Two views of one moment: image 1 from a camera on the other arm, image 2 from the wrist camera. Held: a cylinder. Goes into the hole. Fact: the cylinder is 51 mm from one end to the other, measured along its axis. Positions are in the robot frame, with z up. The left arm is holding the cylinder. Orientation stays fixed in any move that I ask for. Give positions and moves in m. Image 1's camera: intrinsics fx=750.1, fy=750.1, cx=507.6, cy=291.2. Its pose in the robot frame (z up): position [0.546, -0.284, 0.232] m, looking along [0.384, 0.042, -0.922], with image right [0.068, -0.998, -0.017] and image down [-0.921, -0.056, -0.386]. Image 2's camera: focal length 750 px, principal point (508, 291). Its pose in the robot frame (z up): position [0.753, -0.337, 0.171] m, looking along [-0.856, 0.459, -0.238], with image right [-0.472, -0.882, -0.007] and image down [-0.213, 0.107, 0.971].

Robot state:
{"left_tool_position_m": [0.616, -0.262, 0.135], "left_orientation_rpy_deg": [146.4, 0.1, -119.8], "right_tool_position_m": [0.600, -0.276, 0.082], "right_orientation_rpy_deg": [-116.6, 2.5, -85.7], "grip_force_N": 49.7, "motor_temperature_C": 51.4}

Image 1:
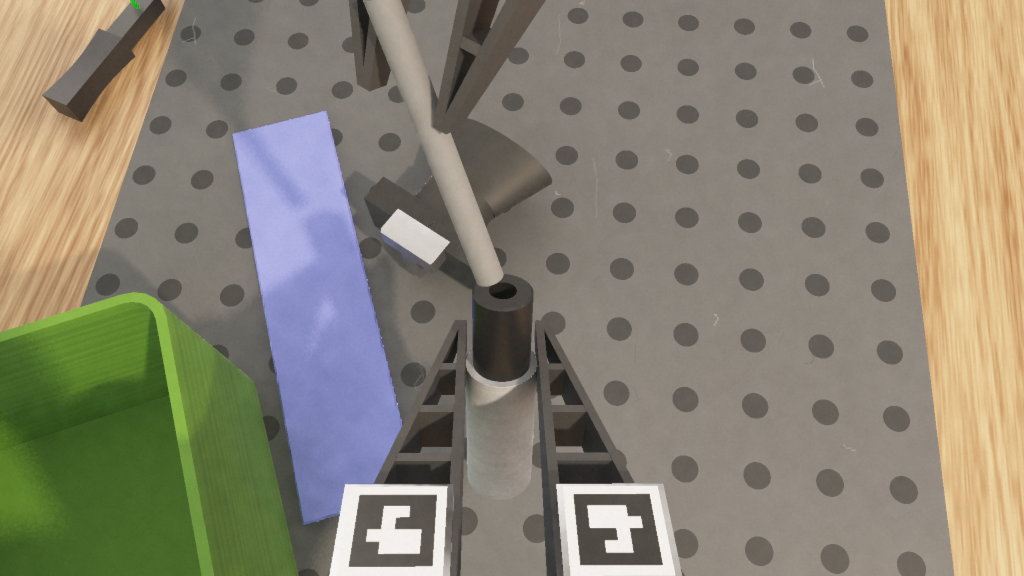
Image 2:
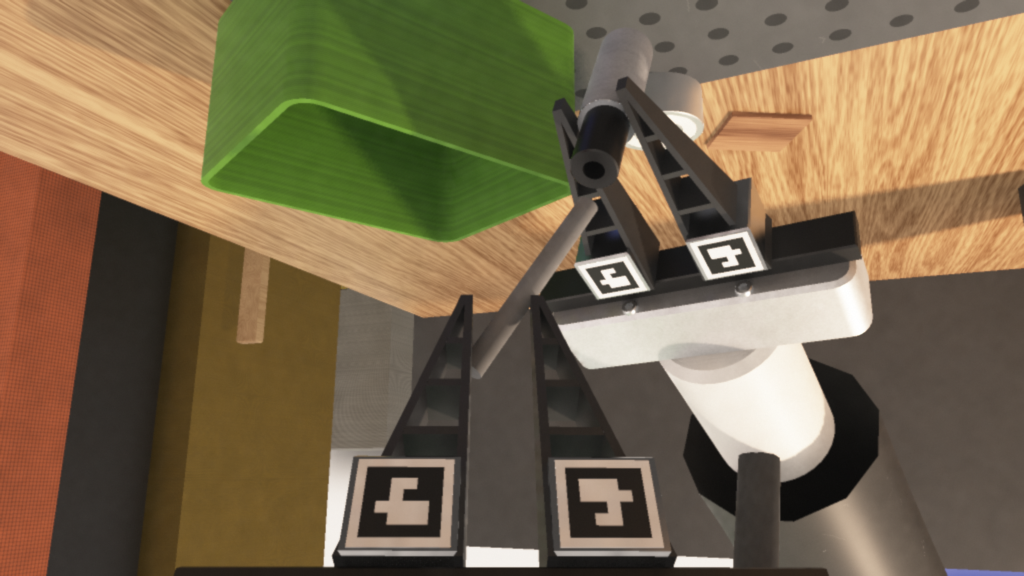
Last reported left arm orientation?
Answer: [146.4, 0.1, -119.8]
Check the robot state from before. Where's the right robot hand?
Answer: [0.600, -0.276, 0.082]
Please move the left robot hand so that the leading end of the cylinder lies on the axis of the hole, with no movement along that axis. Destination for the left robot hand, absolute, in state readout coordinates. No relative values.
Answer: [0.620, -0.264, 0.133]
